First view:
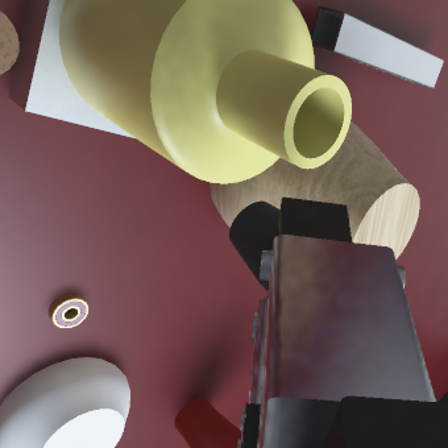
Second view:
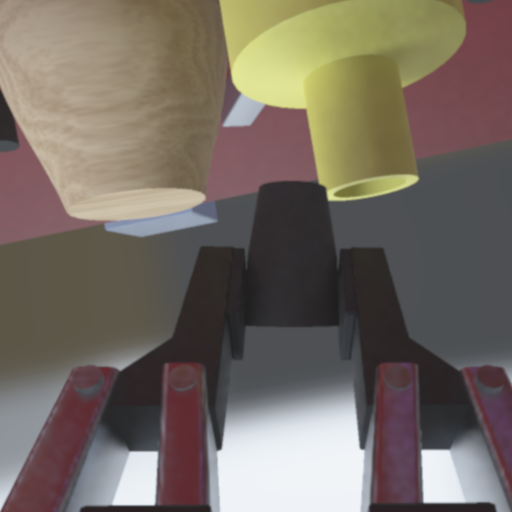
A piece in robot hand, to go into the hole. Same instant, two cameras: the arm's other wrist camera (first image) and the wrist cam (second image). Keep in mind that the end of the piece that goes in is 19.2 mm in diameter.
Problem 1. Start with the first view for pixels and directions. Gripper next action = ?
Swing the piece's rear end 8° toward the top of the picture and 6° to the near side, pivoting on its tip. Move the piece 32 mm toward the top of the picture and 8 mm to the far side. Then push it straight in.
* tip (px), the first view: (251, 224)
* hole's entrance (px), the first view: (319, 124)
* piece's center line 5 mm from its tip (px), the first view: (263, 234)
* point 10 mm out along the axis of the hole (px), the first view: (346, 135)
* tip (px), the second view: (292, 188)
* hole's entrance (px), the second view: (369, 188)
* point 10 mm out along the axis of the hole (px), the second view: (376, 225)
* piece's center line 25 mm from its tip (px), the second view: (292, 304)
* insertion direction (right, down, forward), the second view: [-0.17, -0.98, 0.05]
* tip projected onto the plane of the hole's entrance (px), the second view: (291, 178)
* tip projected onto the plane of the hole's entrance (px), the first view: (246, 220)
